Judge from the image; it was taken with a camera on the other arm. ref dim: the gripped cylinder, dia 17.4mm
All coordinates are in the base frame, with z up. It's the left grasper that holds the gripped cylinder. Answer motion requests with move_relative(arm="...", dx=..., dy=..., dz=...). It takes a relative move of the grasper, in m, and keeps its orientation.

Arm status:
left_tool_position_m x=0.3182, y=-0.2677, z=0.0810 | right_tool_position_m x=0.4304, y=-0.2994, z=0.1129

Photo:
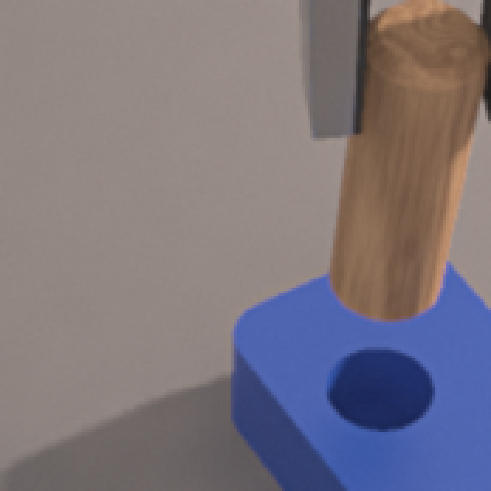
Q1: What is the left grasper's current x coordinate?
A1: 0.3182 m

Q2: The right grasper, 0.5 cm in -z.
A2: move_relative(arm="right", dx=0.0000, dy=0.0000, dz=-0.0050)
